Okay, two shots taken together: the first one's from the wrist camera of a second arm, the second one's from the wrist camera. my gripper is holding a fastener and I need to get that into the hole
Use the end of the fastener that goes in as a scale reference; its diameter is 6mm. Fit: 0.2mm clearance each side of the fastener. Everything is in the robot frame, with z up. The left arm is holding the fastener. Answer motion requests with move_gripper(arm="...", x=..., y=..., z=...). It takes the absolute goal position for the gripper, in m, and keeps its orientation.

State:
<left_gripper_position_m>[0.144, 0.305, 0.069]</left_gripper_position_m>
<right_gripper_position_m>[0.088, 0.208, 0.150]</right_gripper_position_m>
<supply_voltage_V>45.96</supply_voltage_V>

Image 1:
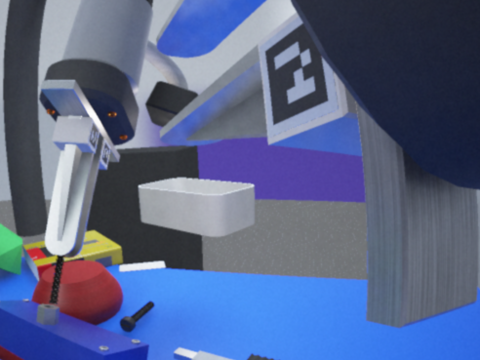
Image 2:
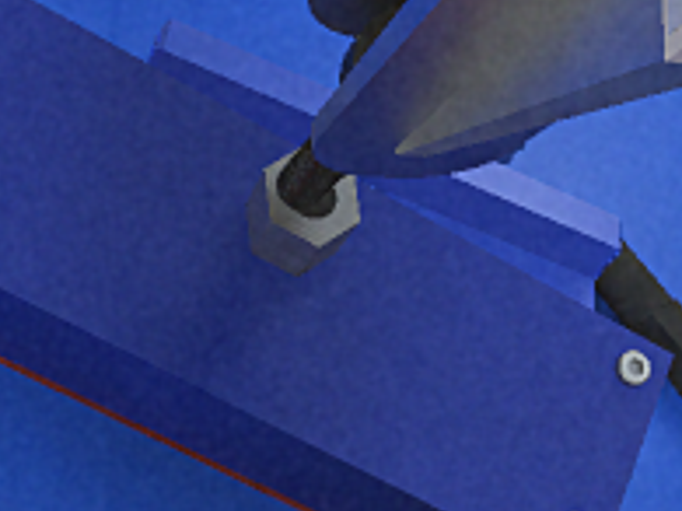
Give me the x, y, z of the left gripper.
[0.144, 0.305, 0.069]
